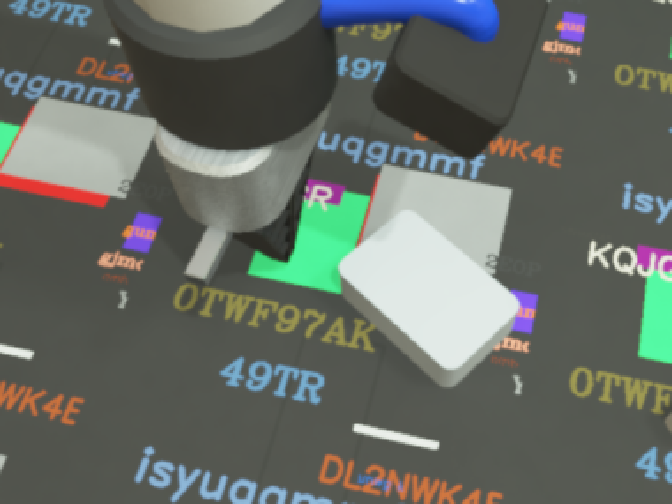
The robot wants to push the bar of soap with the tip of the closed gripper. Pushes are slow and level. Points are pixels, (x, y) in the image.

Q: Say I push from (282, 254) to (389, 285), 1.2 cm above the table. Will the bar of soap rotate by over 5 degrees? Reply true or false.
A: false
